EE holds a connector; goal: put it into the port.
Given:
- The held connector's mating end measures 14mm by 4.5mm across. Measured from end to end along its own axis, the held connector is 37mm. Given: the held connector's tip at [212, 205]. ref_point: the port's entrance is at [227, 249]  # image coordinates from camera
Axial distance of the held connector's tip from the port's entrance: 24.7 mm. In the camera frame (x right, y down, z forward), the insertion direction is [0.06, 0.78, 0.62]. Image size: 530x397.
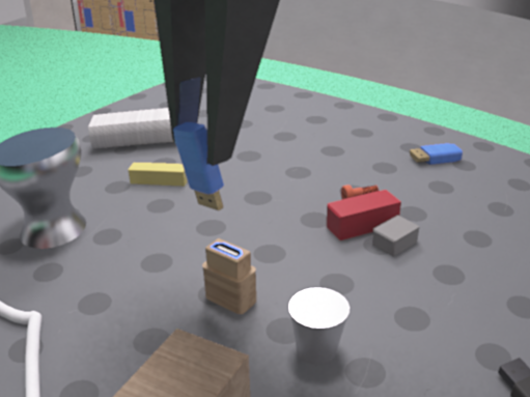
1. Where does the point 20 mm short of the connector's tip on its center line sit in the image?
[199, 163]
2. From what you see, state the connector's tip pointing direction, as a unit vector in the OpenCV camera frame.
[0.25, 0.79, 0.56]
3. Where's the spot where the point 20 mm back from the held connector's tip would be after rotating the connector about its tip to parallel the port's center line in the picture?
[208, 163]
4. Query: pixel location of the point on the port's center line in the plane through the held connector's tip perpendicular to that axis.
[224, 202]
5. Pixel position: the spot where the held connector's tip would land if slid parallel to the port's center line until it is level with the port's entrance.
[216, 253]
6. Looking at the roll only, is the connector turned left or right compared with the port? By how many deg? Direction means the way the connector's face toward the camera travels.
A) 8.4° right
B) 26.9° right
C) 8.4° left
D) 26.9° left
C
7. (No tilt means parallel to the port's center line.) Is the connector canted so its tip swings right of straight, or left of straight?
Right
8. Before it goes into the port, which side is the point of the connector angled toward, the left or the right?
It's angled toward the right.
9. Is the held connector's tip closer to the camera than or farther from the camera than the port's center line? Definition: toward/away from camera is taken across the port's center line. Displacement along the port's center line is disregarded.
closer
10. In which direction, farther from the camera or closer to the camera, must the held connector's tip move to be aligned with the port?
farther
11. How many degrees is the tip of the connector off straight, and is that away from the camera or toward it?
3.4°, toward the camera
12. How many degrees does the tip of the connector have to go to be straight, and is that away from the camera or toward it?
3.4°, away from the camera
